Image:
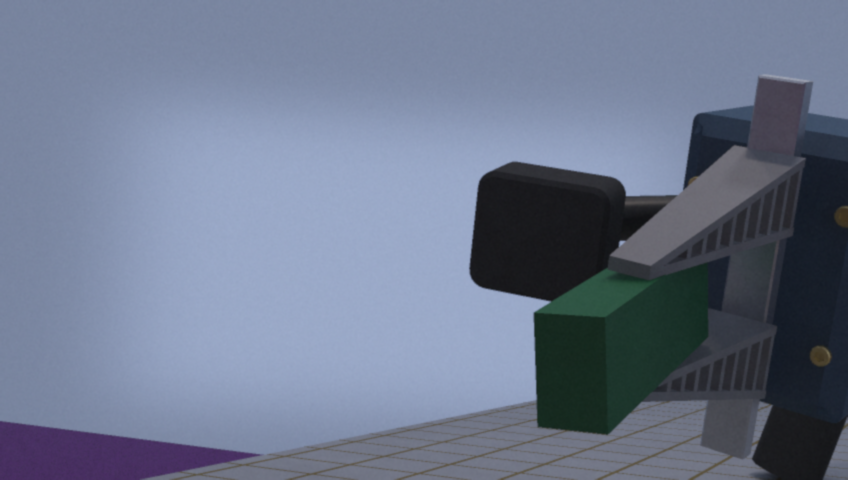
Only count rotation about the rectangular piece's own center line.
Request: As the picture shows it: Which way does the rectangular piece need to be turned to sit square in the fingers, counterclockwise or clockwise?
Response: Clockwise

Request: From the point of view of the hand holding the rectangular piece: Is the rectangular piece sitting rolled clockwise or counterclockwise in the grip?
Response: Clockwise

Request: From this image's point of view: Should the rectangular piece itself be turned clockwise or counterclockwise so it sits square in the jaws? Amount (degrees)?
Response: 9° clockwise

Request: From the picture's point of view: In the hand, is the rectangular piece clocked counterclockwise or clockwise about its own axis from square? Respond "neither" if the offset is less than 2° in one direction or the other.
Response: Counterclockwise
